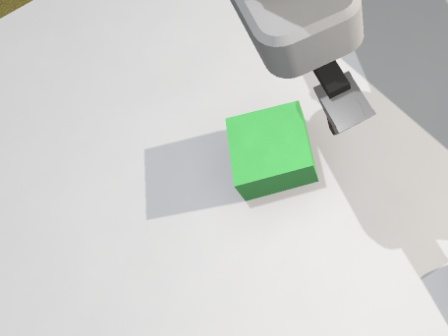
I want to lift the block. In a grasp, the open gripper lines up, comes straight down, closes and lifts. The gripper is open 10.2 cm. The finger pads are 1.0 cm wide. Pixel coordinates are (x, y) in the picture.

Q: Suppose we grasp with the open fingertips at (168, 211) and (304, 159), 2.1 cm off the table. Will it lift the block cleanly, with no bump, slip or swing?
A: No.
